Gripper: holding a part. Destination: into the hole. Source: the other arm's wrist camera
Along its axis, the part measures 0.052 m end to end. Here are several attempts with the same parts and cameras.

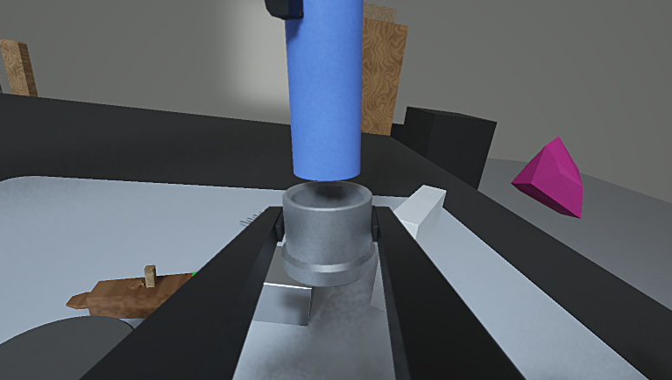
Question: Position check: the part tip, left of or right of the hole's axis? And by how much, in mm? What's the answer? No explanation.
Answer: 0 mm

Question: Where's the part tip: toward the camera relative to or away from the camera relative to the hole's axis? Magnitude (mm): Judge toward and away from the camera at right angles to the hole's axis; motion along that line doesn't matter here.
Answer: 0 mm

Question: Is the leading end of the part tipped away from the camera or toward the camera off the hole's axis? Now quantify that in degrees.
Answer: 0 deg
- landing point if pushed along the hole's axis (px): (327, 192)
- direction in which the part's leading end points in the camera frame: [-0.01, 0.93, 0.37]

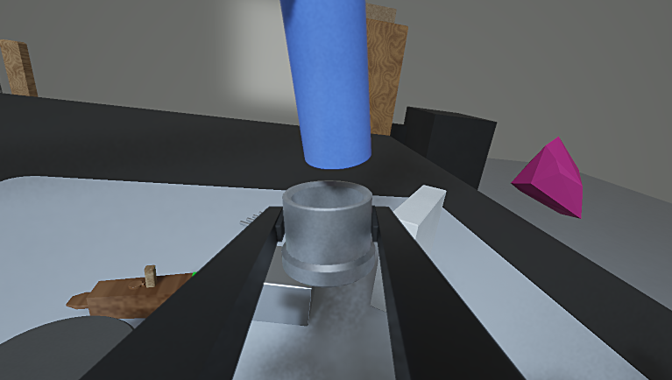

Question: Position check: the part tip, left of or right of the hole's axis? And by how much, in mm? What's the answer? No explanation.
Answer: right, 3 mm

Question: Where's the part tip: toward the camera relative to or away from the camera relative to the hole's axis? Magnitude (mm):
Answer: away, 1 mm

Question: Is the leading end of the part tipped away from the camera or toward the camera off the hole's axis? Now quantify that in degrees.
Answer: away, 10 deg
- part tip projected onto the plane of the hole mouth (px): (338, 191)
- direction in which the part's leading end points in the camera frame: [0.07, 0.84, 0.54]

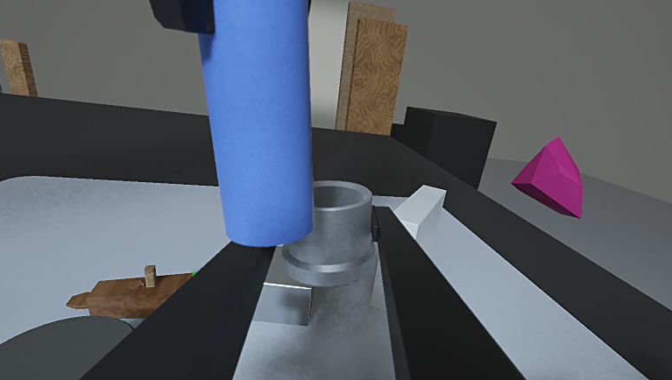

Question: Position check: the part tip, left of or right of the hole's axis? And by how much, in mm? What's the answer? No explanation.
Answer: left, 15 mm

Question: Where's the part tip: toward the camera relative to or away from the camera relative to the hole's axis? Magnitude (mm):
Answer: toward, 23 mm

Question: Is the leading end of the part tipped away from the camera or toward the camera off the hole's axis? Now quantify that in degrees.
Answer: 0 deg
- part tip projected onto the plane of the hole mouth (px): (271, 228)
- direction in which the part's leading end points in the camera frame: [-0.02, 0.93, 0.37]

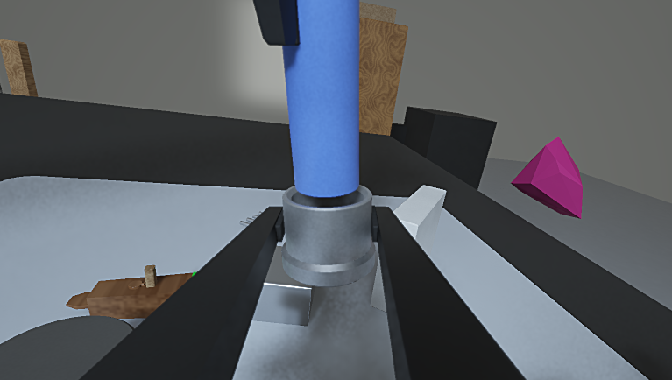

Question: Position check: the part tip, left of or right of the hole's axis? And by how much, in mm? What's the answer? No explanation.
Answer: 0 mm

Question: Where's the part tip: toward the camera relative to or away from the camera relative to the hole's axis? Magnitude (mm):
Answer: away, 2 mm

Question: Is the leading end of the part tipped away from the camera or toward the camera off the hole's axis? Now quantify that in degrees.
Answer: away, 4 deg
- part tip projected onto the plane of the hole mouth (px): (327, 190)
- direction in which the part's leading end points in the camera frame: [0.01, 0.90, 0.44]

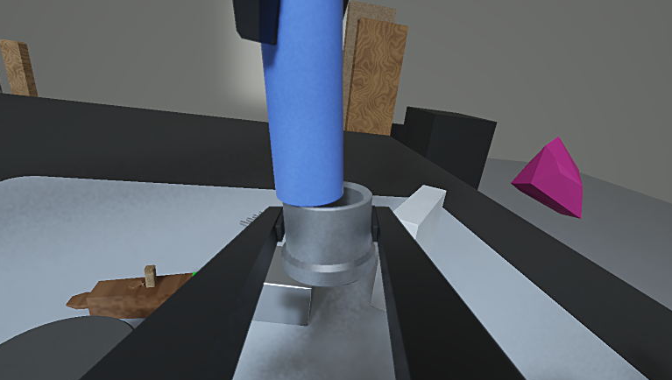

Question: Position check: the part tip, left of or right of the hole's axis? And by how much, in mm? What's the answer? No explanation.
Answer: left, 5 mm

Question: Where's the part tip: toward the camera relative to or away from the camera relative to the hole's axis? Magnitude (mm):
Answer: toward, 2 mm

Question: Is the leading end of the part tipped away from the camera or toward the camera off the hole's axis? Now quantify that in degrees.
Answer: away, 4 deg
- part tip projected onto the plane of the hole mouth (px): (310, 196)
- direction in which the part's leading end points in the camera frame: [-0.01, 0.90, 0.43]

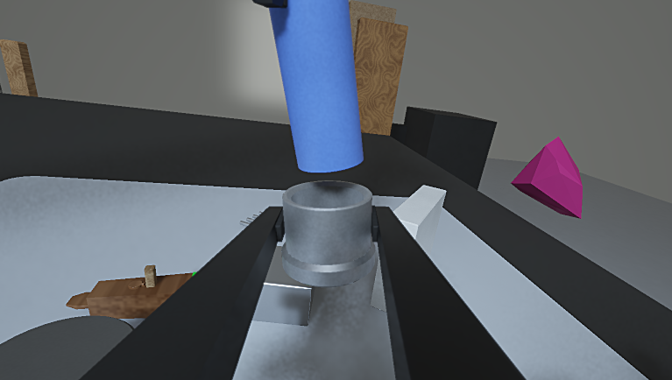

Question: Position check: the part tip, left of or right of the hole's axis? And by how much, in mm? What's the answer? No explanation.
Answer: right, 1 mm

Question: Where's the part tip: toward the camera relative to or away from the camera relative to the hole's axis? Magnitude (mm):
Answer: away, 2 mm

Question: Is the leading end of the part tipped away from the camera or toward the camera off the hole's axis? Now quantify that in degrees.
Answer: away, 3 deg
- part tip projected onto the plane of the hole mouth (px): (331, 191)
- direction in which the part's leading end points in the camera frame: [0.11, 0.90, 0.42]

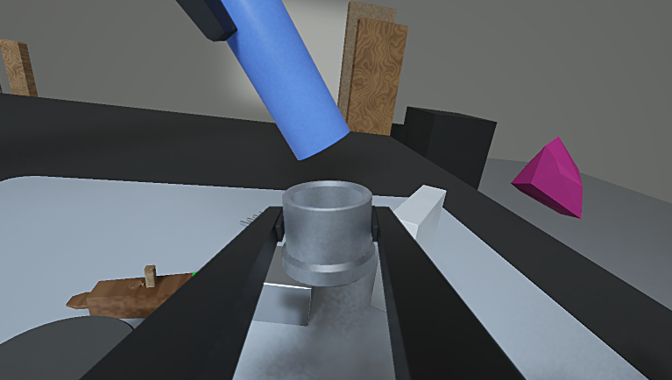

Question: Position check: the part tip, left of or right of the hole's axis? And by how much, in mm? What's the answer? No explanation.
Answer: left, 1 mm

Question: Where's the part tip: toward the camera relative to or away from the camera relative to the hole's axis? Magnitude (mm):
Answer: away, 13 mm

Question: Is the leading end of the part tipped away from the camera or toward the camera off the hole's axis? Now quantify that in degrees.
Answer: toward, 3 deg
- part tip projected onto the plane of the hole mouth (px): (324, 180)
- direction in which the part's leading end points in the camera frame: [0.47, 0.82, 0.32]

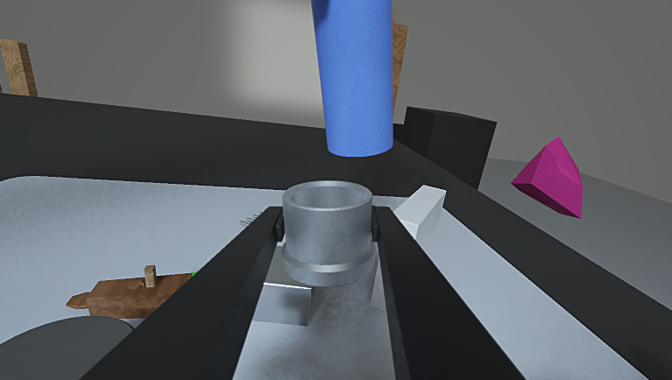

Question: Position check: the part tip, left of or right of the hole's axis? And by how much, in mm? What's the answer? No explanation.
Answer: right, 10 mm

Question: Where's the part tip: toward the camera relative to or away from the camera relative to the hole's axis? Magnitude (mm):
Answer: away, 4 mm

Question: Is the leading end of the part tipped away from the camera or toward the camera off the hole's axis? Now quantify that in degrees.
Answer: away, 8 deg
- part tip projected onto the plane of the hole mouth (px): (359, 189)
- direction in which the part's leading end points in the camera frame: [0.07, 0.86, 0.50]
